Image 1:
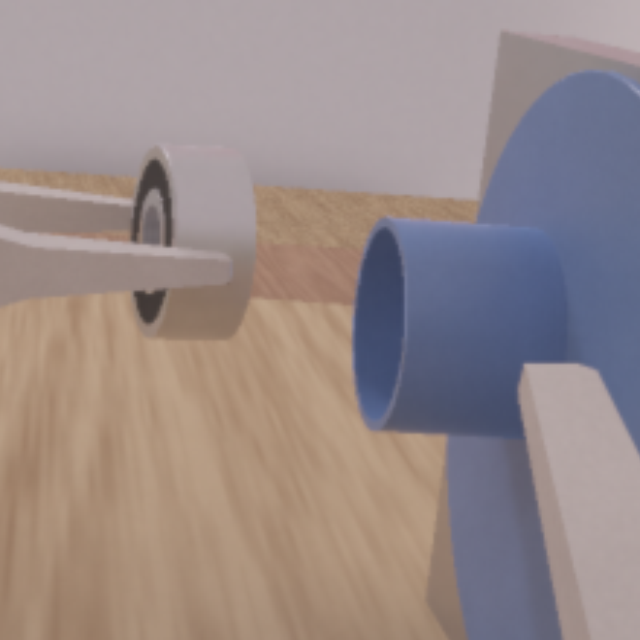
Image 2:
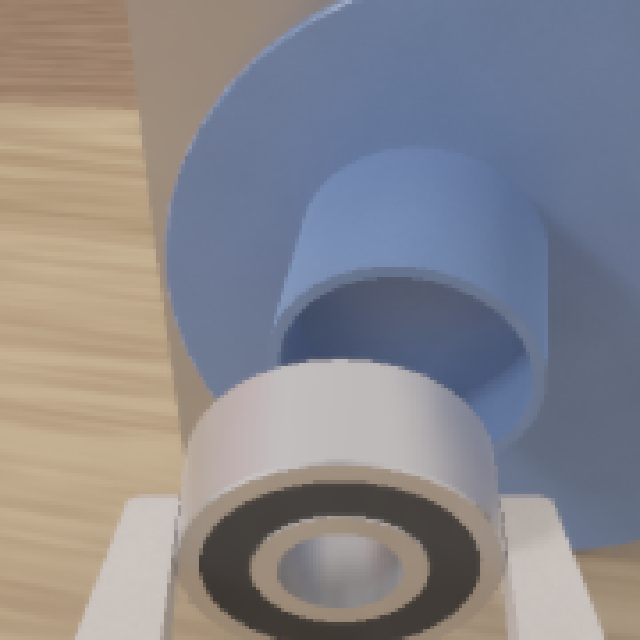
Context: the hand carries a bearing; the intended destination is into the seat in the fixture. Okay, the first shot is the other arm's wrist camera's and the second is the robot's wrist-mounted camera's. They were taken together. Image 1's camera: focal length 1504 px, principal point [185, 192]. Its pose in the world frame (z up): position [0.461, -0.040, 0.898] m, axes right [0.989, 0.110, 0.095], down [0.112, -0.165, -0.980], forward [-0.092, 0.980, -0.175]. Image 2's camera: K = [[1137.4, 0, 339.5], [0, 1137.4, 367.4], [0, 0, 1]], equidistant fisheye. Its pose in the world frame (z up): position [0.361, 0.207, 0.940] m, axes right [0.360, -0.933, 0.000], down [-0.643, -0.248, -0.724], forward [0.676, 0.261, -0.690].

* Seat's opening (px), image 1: [377, 323]

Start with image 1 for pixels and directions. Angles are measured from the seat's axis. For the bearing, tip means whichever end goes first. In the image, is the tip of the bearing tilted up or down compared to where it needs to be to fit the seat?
up

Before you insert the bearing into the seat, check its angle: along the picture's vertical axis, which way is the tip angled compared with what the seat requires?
Up
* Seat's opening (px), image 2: [405, 377]
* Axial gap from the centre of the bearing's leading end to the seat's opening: 29.8 mm

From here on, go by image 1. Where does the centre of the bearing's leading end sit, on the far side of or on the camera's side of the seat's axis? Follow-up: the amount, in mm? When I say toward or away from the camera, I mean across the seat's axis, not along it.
Far side, 2.1 mm

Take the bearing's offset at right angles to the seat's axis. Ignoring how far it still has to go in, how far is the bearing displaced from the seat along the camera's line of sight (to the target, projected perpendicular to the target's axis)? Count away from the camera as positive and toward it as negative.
+2.1 mm

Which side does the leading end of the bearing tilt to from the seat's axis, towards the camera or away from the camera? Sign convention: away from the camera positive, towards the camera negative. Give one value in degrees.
8.2

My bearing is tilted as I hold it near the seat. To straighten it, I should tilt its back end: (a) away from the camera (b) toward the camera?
a
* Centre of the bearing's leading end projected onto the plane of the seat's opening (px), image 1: [379, 255]
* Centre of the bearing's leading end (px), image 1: [226, 244]
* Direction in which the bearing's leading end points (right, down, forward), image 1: [0.96, 0.05, 0.27]
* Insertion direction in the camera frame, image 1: [0.99, 0.07, 0.13]
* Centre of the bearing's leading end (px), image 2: [339, 472]
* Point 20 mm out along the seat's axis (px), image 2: [388, 481]
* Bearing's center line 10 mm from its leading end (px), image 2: [339, 538]
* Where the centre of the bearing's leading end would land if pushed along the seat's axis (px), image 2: [371, 309]
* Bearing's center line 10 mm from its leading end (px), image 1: [175, 242]
